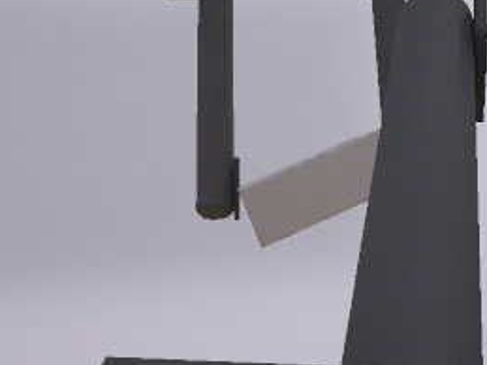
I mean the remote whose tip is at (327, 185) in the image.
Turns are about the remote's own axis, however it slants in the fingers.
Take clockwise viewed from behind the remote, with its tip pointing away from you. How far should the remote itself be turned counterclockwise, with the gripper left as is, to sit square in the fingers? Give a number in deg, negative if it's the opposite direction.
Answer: 21
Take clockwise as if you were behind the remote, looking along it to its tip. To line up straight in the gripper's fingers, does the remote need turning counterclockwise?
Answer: yes
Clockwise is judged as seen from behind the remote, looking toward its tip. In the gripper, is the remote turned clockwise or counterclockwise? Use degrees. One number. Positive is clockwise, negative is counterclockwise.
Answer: 21
